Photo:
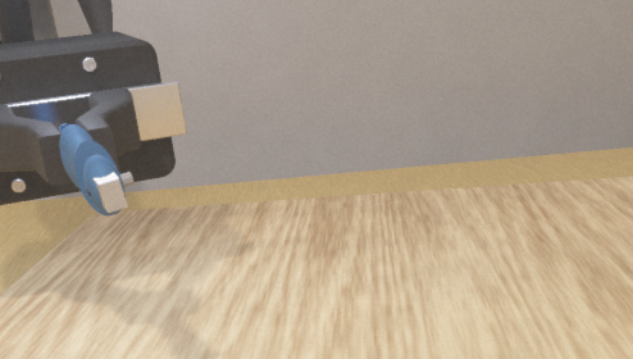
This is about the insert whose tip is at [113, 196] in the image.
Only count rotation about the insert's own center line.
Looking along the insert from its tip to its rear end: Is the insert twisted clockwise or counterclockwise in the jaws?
counterclockwise
